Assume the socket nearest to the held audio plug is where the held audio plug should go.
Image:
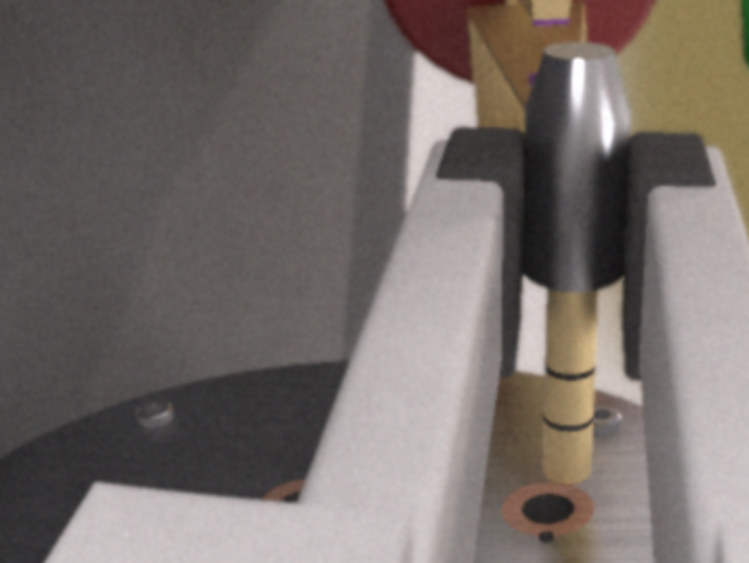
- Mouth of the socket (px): (548, 508)
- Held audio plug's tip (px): (566, 476)
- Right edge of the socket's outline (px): (574, 507)
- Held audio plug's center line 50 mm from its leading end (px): (577, 111)
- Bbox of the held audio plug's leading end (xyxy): [549, 466, 583, 485]
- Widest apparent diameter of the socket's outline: 53 px
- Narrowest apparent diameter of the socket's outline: 31 px
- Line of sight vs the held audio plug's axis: 55°
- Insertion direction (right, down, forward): [0.04, 0.96, 0.27]
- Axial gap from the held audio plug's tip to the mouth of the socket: 2.3 mm
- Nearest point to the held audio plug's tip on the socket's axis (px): (547, 494)
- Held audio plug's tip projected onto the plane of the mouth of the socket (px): (566, 490)
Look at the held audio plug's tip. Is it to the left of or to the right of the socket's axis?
Right
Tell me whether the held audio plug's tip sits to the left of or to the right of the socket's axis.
Right
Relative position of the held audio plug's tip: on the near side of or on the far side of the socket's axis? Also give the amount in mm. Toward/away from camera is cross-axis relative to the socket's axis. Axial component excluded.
Far side, 4.1 mm
